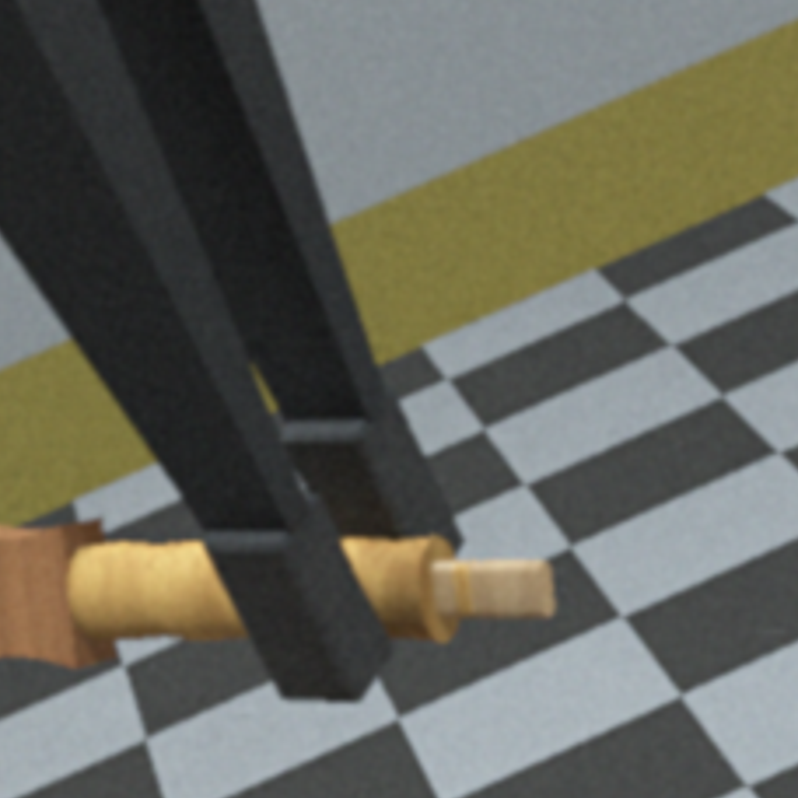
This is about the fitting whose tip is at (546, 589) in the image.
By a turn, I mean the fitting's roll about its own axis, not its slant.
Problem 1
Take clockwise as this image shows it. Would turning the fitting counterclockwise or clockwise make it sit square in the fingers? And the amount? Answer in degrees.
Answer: 32° counterclockwise
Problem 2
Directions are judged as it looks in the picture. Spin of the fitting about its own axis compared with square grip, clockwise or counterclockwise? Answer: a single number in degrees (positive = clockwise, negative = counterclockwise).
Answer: 32
